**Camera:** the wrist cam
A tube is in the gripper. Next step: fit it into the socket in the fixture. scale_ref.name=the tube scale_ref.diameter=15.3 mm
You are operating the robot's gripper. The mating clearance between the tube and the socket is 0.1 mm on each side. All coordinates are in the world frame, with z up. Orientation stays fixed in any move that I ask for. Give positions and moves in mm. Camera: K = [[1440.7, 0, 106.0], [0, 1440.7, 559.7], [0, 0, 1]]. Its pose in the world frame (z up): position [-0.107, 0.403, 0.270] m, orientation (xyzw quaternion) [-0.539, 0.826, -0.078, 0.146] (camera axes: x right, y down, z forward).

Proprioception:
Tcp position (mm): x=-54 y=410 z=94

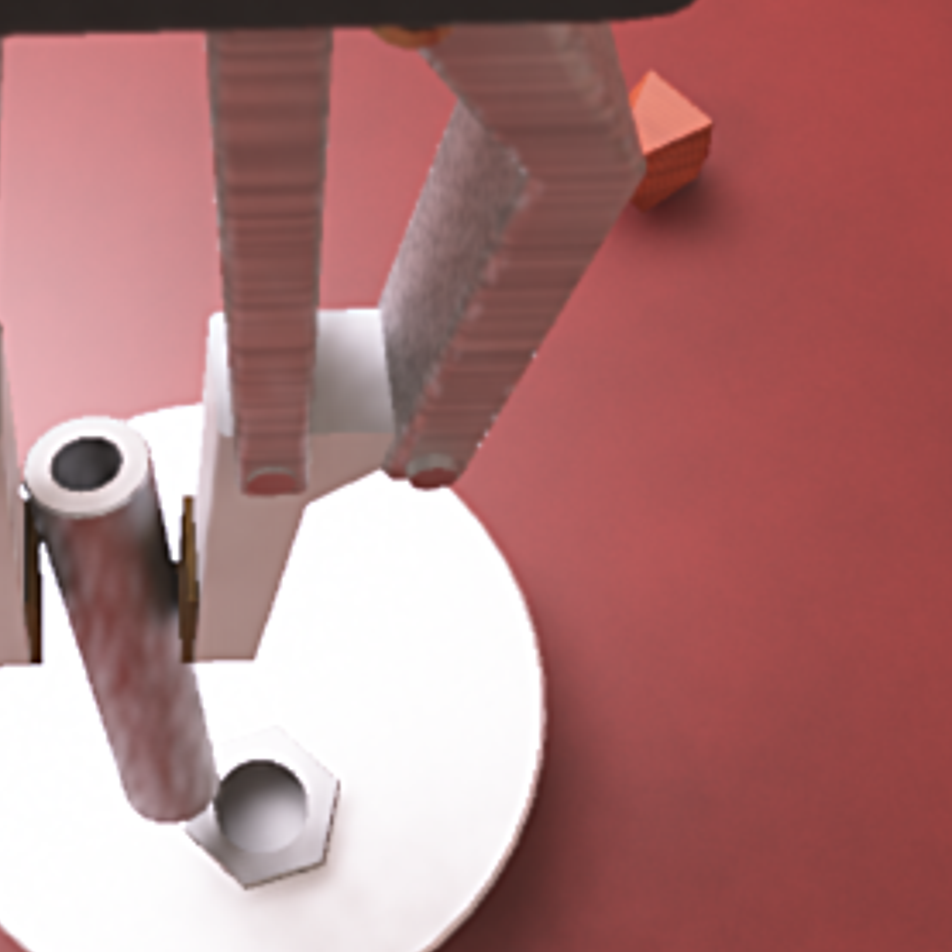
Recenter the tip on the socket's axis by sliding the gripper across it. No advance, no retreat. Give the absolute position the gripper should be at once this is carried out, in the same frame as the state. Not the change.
x=-60 y=399 z=94
